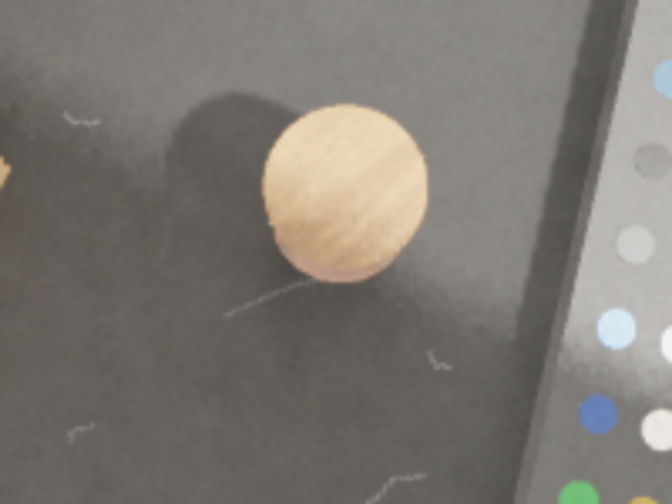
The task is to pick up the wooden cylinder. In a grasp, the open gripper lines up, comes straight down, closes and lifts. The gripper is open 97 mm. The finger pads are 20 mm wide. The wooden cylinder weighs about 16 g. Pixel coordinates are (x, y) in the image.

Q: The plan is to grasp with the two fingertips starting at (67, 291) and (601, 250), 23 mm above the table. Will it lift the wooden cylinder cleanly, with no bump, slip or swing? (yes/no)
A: yes
